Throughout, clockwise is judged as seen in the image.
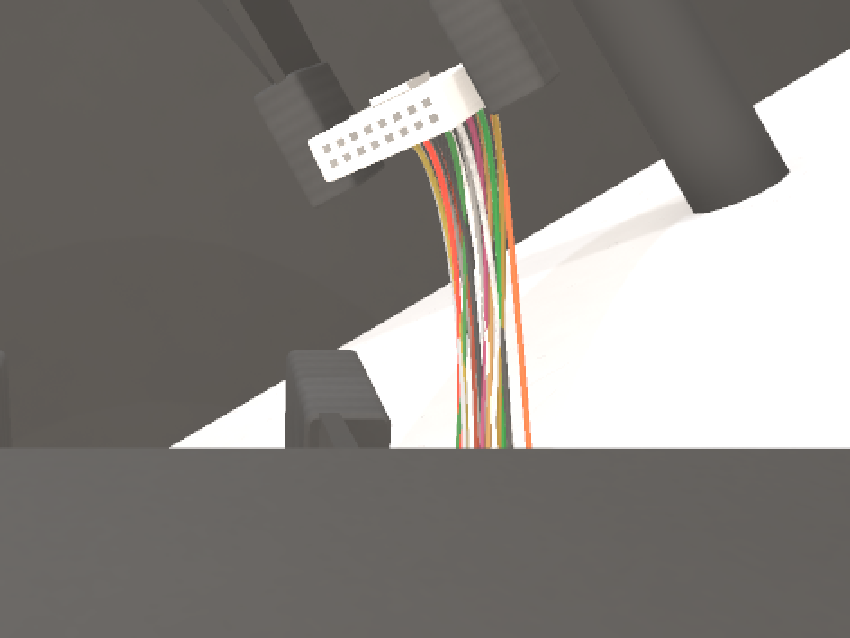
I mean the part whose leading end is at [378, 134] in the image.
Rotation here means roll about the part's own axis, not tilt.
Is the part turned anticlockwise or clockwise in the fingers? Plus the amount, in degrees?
clockwise, 4 deg
